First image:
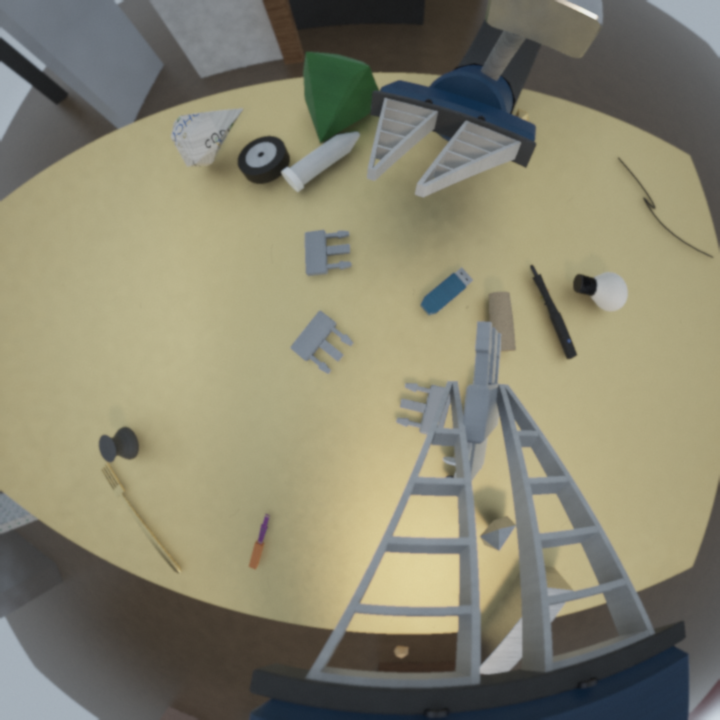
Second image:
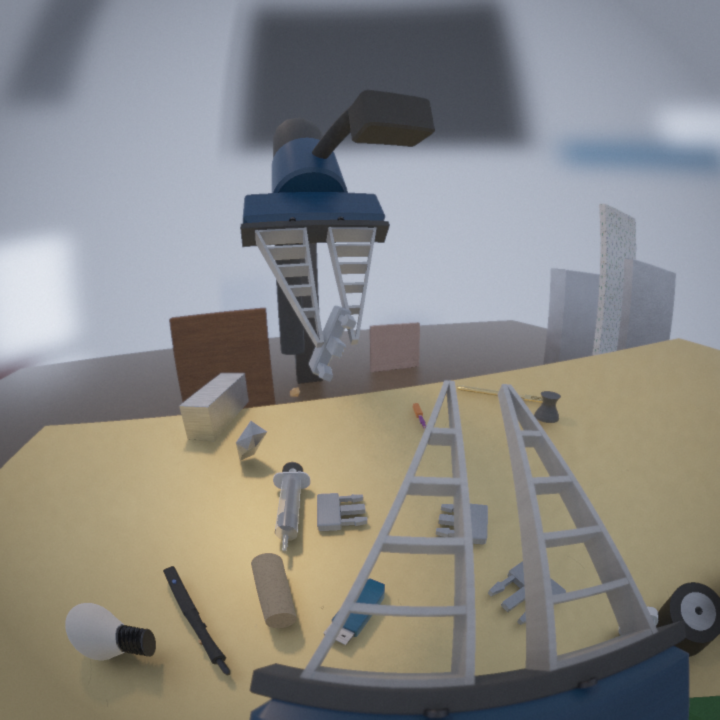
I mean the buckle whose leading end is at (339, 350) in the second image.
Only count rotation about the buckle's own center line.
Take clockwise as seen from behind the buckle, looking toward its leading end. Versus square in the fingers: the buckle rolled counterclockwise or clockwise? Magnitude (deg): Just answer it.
27° counterclockwise
